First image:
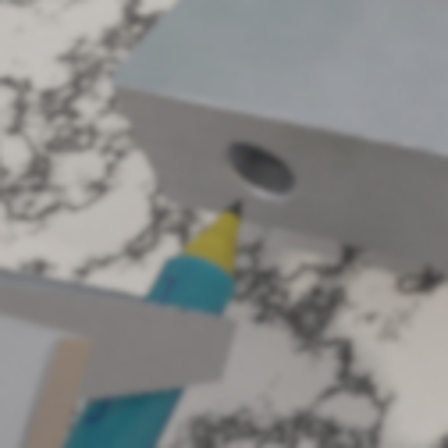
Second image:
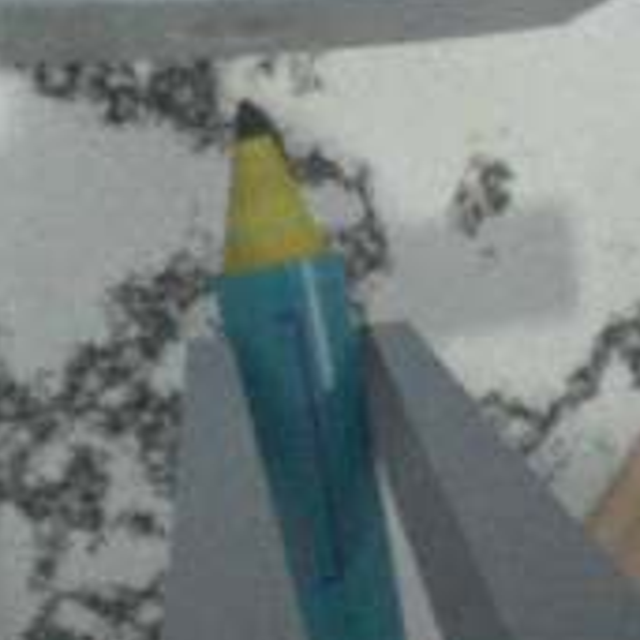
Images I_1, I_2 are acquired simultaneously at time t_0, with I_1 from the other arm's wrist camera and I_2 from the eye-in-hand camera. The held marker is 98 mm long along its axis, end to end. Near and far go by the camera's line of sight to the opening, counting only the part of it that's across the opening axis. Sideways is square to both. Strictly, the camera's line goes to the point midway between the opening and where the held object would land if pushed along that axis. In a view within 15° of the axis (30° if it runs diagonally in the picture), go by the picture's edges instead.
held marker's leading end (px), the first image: x=239, y=201
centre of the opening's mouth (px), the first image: x=260, y=171
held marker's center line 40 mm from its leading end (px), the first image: x=144, y=380
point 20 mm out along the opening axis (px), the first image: x=203, y=250
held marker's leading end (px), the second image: x=244, y=99
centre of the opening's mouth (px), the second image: x=241, y=31
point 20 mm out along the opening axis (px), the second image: x=251, y=214
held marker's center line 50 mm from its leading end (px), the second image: x=323, y=541
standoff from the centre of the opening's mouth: 0.0075 m
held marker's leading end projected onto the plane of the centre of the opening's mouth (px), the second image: x=240, y=32
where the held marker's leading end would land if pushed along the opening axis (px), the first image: x=260, y=173

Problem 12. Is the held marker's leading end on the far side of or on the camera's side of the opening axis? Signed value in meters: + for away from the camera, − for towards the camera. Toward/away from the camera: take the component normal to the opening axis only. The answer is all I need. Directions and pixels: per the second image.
+0.0003

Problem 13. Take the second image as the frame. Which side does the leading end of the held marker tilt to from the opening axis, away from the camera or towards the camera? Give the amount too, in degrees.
towards, 1 deg
